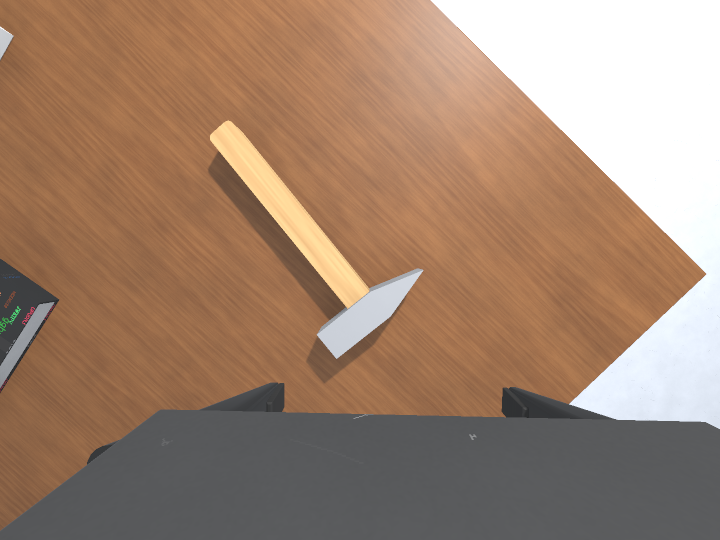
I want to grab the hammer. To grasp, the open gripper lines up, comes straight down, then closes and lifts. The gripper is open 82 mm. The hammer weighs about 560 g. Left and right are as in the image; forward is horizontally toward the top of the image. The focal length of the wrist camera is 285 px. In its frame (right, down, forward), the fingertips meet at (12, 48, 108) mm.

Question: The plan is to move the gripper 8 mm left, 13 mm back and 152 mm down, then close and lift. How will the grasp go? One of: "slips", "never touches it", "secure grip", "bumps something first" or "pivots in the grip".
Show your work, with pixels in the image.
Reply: Open fingertips: (323, 325) and (413, 327)
Their height above the table: 15 mm
Way in: a finger hits the hammer at (320, 334).
Answer: bumps something first

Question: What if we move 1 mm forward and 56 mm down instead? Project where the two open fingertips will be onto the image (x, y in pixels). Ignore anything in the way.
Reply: (312, 345) and (455, 347)

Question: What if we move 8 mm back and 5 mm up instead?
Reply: (281, 422) and (506, 428)
